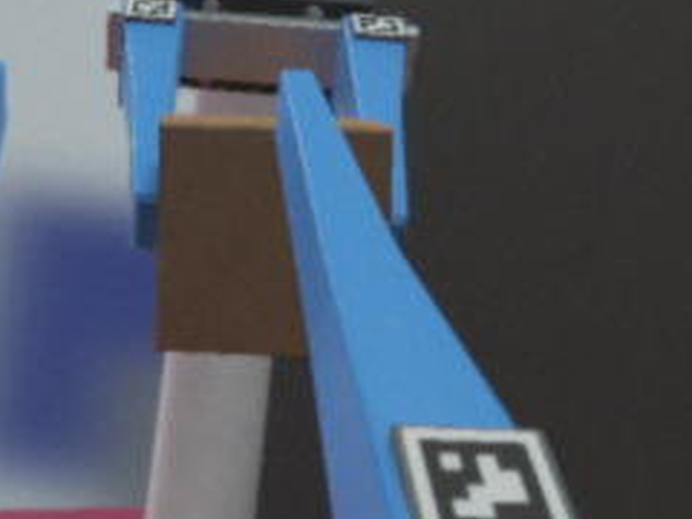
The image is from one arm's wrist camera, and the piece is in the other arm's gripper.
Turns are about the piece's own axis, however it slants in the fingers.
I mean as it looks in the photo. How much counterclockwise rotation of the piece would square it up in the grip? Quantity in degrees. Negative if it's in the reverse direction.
-3
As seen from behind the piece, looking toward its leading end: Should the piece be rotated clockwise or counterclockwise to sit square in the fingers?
Counterclockwise
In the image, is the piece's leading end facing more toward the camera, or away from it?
Toward
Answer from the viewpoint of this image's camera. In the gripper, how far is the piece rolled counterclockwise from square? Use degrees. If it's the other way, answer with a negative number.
+3
